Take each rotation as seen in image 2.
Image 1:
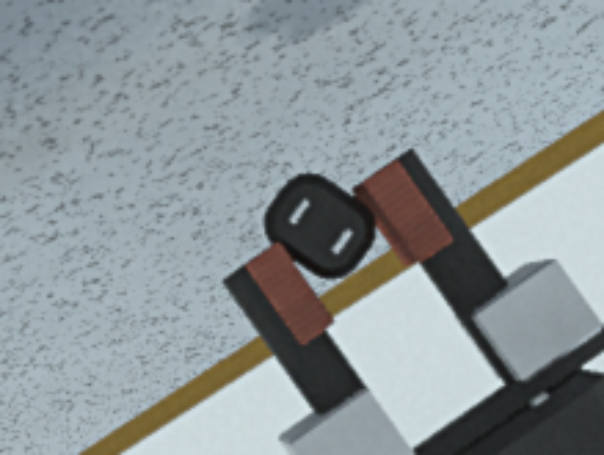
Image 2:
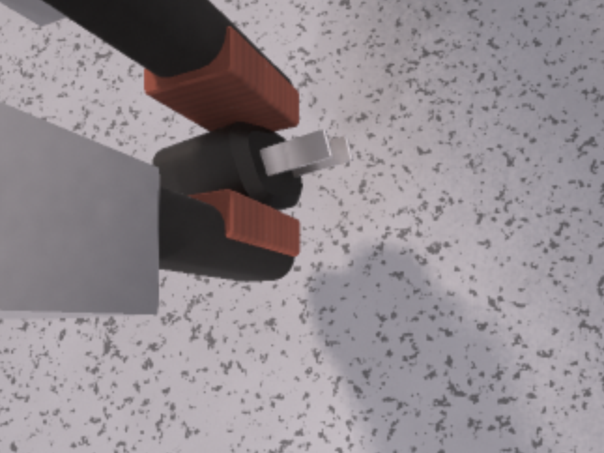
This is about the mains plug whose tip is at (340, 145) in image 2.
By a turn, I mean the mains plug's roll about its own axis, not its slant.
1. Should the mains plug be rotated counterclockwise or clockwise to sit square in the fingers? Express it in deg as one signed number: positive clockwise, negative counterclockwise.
+19
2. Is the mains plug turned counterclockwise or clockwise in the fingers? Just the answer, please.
counterclockwise
